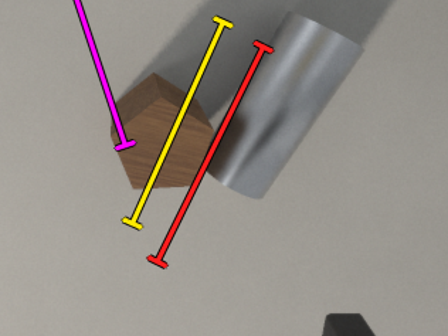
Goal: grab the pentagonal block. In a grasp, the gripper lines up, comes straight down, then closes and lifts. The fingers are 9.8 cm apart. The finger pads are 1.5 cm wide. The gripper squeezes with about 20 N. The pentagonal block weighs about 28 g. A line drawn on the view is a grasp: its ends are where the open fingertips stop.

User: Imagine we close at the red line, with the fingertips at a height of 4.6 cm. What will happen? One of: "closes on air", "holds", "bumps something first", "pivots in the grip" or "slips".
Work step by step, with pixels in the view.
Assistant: Open fingertips: [157, 261] and [263, 46]
Way in: clear.
Between the pads: nothing. They close 0.3 cm short of it.
Answer: closes on air
